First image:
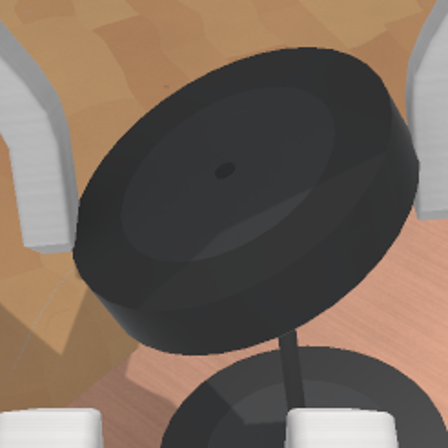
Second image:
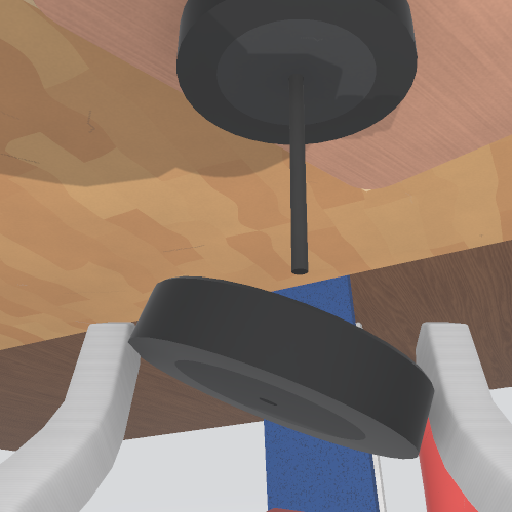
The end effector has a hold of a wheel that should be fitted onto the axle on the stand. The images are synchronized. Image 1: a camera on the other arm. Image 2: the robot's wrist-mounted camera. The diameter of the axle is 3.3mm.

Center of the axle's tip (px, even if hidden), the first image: (279, 272)
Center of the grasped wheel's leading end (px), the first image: (258, 219)
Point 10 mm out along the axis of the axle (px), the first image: (273, 229)
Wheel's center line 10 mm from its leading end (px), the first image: (229, 176)
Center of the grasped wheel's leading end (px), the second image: (289, 343)
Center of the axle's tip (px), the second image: (299, 271)
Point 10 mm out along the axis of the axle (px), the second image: (300, 320)
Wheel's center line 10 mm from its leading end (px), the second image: (271, 394)
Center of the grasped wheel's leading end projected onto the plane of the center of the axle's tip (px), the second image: (288, 275)
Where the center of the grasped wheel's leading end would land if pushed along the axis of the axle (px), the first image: (266, 281)
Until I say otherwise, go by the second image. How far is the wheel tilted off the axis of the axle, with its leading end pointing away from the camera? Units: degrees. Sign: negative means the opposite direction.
+0.8
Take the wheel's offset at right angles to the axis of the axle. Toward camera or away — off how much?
1.7 mm away from the camera.
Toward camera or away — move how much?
1.7 mm toward the camera.
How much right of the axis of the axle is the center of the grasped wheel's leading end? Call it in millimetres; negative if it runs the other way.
-2.2
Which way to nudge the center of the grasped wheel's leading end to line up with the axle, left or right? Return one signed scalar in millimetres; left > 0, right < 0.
-2.2
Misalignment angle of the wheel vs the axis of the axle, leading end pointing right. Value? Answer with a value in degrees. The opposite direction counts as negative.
+20.4
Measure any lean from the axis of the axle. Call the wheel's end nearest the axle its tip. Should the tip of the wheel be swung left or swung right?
It should be swung left.
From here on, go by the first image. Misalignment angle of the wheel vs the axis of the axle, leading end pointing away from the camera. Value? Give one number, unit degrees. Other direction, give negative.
-1.3
